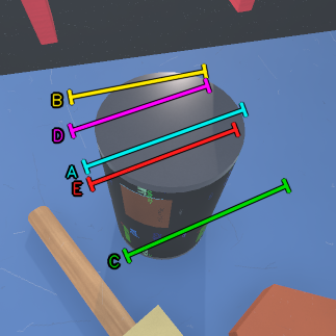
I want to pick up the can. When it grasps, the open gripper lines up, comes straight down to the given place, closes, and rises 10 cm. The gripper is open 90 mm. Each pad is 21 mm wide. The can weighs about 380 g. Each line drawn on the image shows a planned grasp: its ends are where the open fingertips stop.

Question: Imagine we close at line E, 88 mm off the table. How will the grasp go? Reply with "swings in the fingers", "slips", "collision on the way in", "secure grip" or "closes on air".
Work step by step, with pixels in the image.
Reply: Open fingertips: (90, 184) and (235, 129)
Way in: clear.
The fingers overlap it by 22 mm from their tips.
Width at the pads: 73 mm
Once gripped, the pads press on it head-on.
Weight: about 380 g
Center of mass: (164, 182), 3 mm horizontally from the middle of where it's gripped
The pads can hold that.
Answer: secure grip
